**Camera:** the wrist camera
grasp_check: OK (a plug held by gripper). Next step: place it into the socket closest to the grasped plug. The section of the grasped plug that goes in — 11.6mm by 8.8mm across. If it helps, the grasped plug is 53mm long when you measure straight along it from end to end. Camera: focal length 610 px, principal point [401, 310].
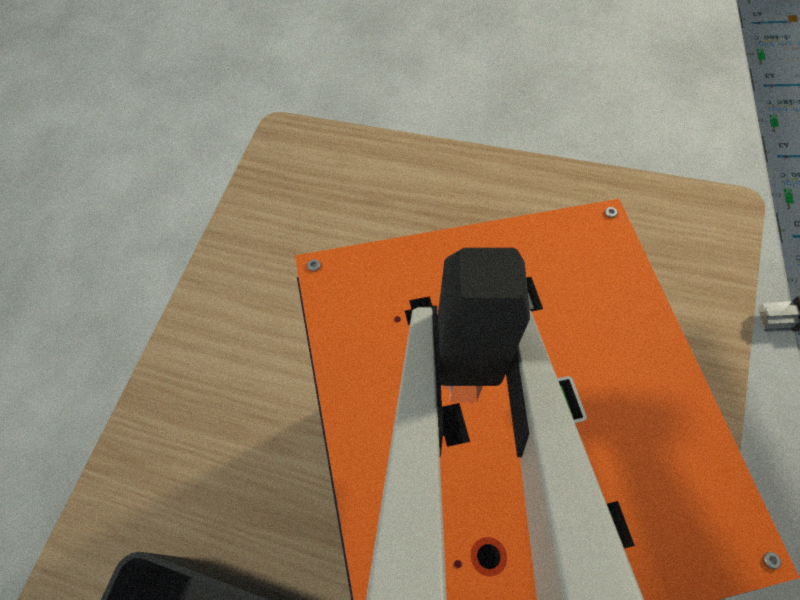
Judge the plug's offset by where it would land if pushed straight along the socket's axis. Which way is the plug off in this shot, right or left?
It's off to the left.
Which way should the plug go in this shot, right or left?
It should go right.
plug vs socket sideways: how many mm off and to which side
1.4 mm, left
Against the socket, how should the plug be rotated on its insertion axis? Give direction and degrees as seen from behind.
Anticlockwise 13°
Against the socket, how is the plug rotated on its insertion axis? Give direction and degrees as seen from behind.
Clockwise 13°
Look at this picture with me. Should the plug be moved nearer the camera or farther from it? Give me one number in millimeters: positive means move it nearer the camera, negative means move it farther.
+2.0 mm
